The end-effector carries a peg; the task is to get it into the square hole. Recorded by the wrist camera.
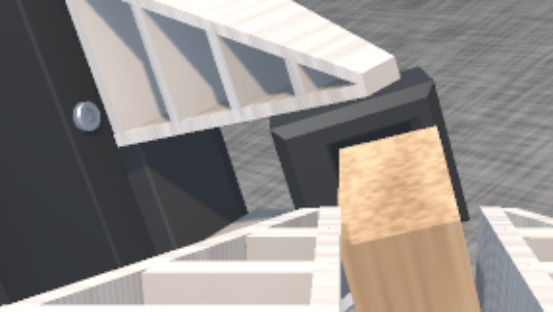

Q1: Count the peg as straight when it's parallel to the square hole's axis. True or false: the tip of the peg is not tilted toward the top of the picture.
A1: False
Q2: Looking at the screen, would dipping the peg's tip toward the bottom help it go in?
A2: Yes
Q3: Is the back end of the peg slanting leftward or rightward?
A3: It slants leftward.
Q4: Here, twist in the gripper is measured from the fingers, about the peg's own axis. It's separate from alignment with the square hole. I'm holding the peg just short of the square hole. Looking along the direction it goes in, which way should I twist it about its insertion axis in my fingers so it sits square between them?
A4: Clockwise
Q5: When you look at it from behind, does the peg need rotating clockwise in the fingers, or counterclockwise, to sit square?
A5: clockwise
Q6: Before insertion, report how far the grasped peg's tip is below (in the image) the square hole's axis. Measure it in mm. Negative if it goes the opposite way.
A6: -6.0
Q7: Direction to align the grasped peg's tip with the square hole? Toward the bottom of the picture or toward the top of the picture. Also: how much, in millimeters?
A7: down, 6.0 mm
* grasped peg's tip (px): (398, 183)
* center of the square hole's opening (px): (385, 176)
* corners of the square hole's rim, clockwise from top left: (328, 146), (416, 119), (439, 205), (354, 230)
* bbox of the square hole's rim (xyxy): [328, 119, 439, 230]
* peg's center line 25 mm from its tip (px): (410, 274)
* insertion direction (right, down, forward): [-0.09, -0.32, 0.94]
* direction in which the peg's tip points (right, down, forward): [-0.02, -0.44, 0.90]
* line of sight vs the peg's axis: 21°
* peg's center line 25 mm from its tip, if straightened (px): (429, 241)
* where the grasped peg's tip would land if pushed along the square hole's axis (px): (373, 135)
